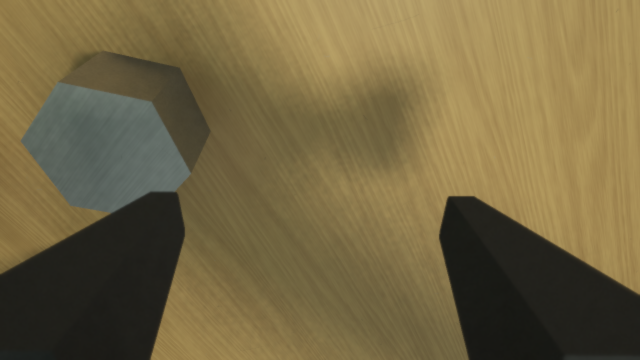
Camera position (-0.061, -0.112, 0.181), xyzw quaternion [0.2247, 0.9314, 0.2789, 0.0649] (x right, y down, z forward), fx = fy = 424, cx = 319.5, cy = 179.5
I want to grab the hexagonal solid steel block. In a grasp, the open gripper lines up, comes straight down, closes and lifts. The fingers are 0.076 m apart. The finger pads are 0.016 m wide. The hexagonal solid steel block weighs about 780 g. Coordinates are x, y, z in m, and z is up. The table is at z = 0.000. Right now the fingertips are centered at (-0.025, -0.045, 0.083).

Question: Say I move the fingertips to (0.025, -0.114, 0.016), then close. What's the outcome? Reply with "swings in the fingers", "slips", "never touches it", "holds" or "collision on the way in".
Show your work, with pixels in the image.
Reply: Open fingertips: (4, 21) and (210, 25)
Their height above the table: 0.016 m
Way in: clear.
Between the pads: nothing. They close 0.007 m to the side of it.
Answer: never touches it
